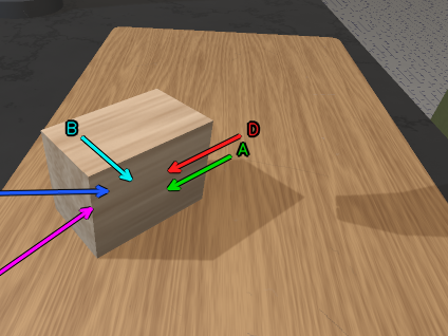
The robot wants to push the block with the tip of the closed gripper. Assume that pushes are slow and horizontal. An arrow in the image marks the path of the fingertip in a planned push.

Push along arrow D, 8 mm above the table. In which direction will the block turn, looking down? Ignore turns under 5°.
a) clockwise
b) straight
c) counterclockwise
b
